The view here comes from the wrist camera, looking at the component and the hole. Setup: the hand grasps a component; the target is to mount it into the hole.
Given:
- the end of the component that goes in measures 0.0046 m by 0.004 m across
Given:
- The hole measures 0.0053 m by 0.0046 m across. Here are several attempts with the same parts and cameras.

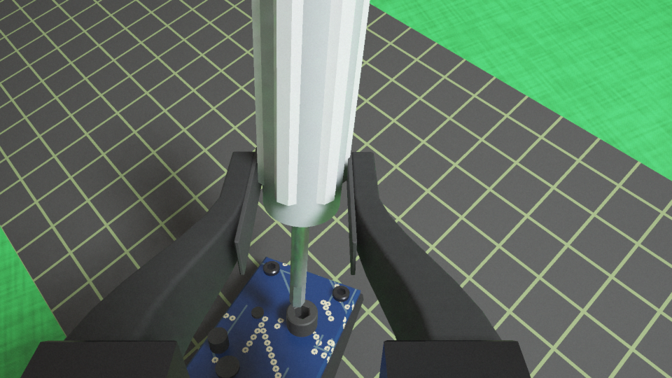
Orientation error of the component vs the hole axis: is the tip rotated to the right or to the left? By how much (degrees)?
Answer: 2 deg left
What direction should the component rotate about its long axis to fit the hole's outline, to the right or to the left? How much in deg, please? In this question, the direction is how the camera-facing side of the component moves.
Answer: 23 deg left
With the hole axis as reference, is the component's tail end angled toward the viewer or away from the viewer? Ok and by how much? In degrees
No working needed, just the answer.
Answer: 1 deg toward
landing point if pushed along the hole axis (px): (297, 322)
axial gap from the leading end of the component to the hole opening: 10.3 mm

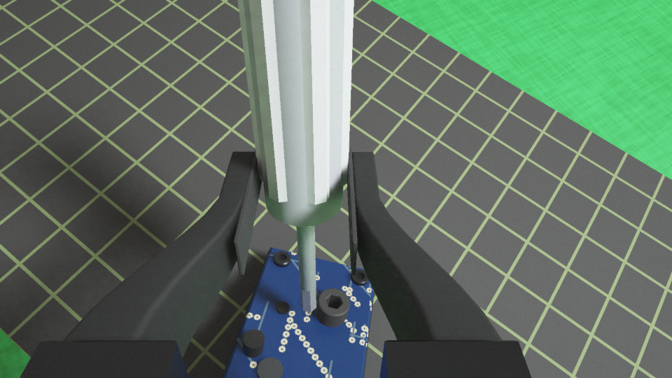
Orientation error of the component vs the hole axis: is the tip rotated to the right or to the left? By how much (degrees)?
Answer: 9 deg right
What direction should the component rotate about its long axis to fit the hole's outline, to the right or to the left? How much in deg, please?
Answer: 4 deg right
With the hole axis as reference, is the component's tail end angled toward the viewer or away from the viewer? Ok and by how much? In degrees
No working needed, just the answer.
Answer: 1 deg away
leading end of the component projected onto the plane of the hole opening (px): (308, 310)
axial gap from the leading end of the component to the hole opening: 2.1 mm

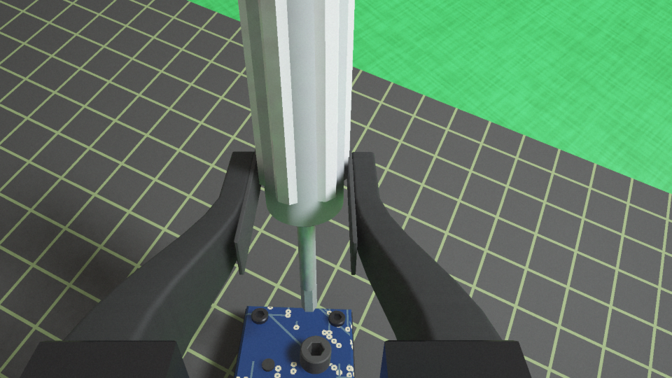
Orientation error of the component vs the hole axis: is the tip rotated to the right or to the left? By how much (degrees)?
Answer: 3 deg right
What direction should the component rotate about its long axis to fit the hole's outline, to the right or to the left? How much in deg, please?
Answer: 0 deg
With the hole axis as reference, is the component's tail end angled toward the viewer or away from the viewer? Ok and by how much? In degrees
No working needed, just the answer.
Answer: 0 deg
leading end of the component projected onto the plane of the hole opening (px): (307, 345)
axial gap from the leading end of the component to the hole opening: 20.3 mm

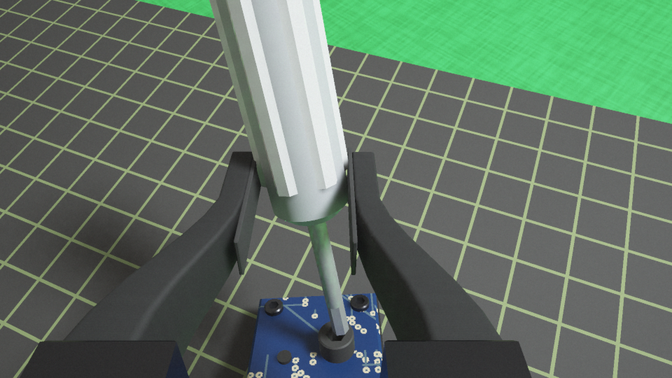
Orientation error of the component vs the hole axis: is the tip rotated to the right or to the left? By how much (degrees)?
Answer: 6 deg right
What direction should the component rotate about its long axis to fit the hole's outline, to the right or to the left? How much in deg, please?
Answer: 0 deg
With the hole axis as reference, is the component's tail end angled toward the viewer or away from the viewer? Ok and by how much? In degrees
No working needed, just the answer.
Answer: 7 deg away
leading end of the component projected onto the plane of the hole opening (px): (341, 337)
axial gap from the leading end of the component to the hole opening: 2.8 mm

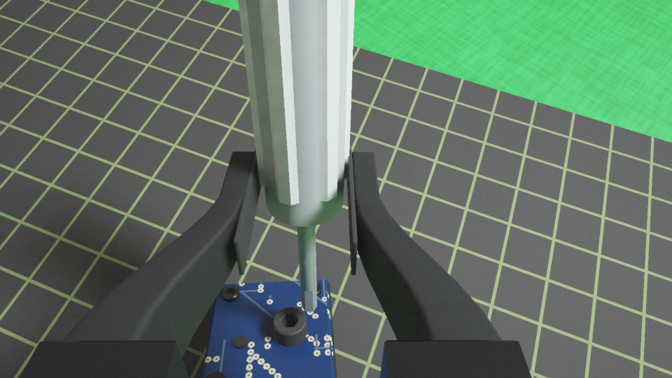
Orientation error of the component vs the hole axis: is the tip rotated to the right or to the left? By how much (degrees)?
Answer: 0 deg
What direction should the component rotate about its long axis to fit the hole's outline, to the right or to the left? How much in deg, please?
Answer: 2 deg right
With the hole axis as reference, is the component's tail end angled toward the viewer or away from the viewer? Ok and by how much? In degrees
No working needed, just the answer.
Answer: 0 deg
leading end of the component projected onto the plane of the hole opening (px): (309, 318)
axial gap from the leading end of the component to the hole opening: 5.6 mm

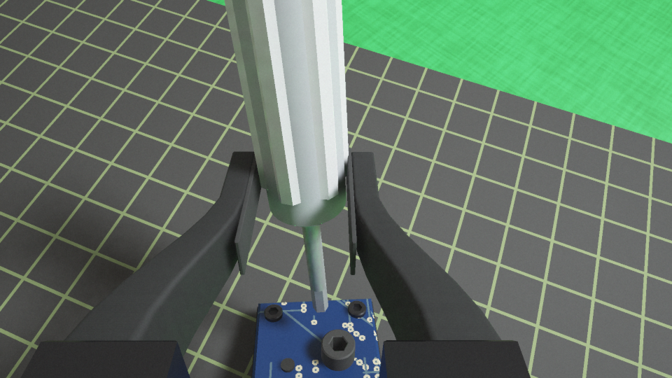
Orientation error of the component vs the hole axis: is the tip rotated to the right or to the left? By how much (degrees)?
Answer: 4 deg right
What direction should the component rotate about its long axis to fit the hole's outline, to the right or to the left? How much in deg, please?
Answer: 0 deg
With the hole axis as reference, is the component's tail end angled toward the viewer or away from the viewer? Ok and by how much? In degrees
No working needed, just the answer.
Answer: 0 deg
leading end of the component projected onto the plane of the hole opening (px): (321, 323)
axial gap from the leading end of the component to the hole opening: 7.8 mm

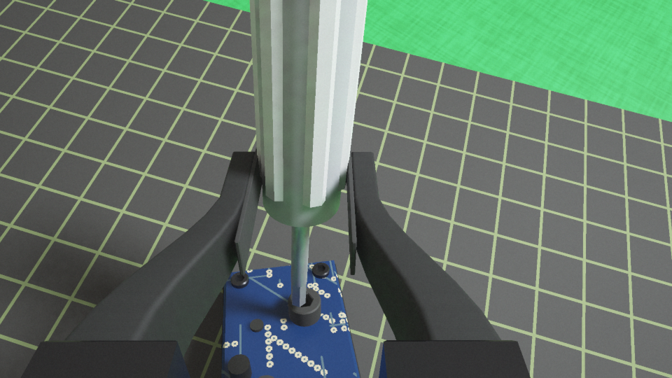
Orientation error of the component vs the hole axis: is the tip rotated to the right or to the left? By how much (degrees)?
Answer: 3 deg left
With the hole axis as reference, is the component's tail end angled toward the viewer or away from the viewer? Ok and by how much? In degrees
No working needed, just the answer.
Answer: 3 deg toward
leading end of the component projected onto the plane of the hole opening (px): (298, 306)
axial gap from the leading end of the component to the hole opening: 2.3 mm

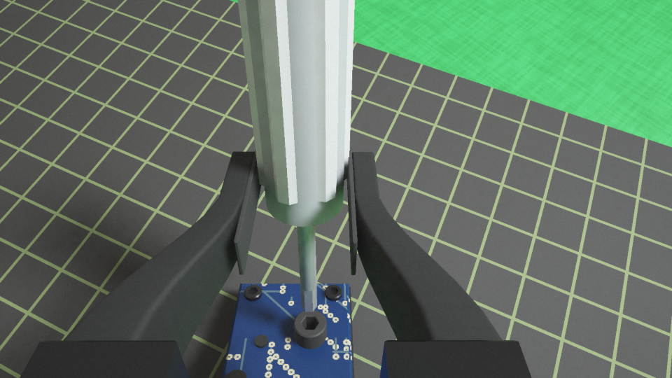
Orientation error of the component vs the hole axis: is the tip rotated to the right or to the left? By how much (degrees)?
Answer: 0 deg
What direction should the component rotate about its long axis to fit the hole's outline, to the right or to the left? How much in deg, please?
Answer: 0 deg
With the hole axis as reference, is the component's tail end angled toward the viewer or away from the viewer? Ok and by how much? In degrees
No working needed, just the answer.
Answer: 0 deg
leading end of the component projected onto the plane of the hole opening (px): (310, 322)
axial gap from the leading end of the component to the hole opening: 7.9 mm
